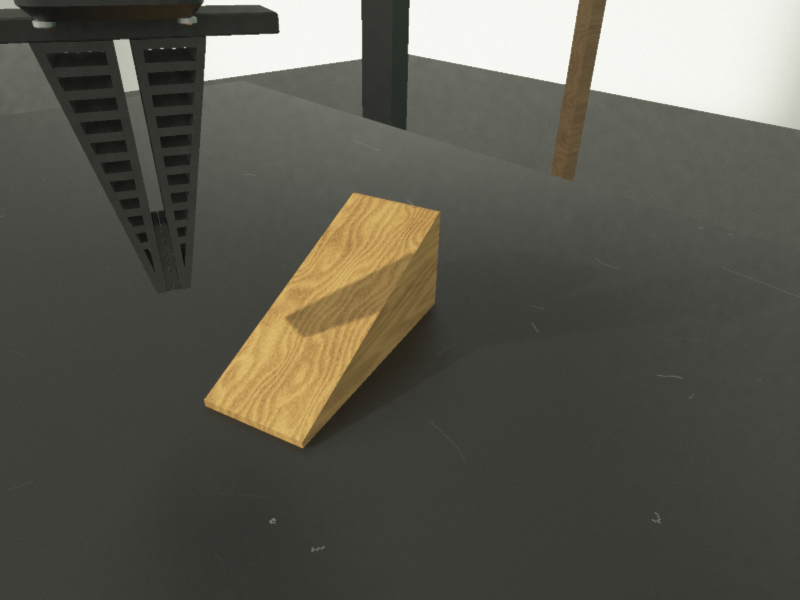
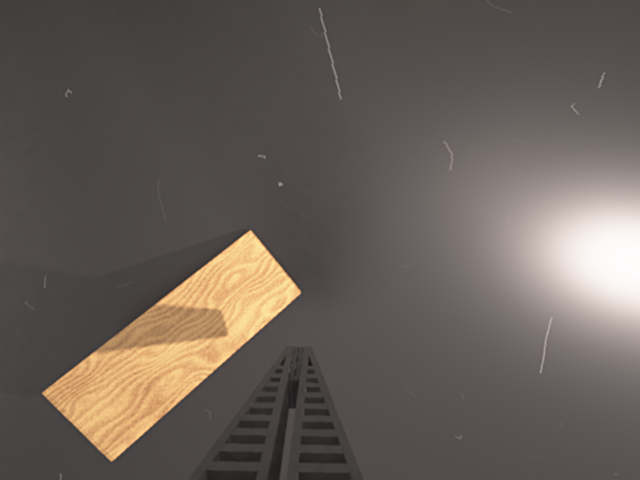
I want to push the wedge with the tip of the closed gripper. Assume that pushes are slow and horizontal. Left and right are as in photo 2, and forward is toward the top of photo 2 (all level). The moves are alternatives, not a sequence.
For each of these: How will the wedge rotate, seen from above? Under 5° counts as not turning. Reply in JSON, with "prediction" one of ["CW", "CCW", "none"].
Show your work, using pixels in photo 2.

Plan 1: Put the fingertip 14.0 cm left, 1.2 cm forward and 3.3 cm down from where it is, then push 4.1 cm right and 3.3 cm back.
Center of mass: (170, 346)
Path: (49, 305) to (128, 360)
Looking along the push, its line passes 2.4 cm right of the center of mass.
Pushing on the right turns it counterclockwise.
Answer: {"prediction": "CCW"}

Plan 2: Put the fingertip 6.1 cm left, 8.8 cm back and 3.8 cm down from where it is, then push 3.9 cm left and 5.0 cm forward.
Center of mass: (170, 346)
Path: (205, 457) to (135, 383)
Looking along the push, its line passes 3.8 cm left of the center of mass.
Pushing on the left turns it clockwise.
Answer: {"prediction": "CW"}

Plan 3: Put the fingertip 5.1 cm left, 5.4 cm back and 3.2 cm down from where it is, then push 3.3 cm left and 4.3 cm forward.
Center of mass: (170, 346)
Path: (216, 414) to (153, 346)
Looking along the push, its line passes 0.9 cm left of the center of mass.
Pushing on the left turns it clockwise.
Answer: {"prediction": "CW"}

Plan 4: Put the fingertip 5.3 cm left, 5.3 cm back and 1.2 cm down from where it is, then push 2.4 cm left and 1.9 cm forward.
Center of mass: (170, 346)
Path: (201, 439) to (152, 406)
Looking along the push, its line passes 2.0 cm left of the center of mass.
Pushing on the left turns it clockwise.
Answer: {"prediction": "CW"}

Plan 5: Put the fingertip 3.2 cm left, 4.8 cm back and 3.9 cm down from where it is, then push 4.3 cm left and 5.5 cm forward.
Center of mass: (170, 346)
Path: (251, 397) to (172, 310)
Looking along the push, its line passes 1.0 cm right of the center of mass.
Pushing on the right turns it counterclockwise.
Answer: {"prediction": "CCW"}

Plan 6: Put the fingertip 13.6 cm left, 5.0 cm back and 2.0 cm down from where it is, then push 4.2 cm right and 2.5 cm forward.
Center of mass: (170, 346)
Path: (52, 422) to (124, 380)
Looking along the push, its line passes 0.2 cm right of the center of mass.
That leaves almost no lever to turn it.
Answer: {"prediction": "none"}
